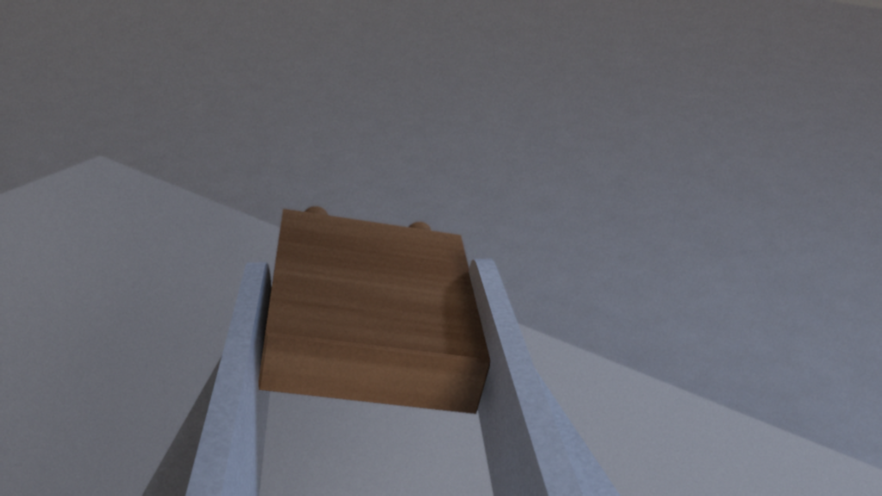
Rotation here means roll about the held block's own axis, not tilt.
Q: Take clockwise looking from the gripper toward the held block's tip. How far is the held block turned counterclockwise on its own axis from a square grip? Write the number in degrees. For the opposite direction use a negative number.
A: -10

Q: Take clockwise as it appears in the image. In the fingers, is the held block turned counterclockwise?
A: No

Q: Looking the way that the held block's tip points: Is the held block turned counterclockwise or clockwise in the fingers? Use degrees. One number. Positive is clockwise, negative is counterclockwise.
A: 10
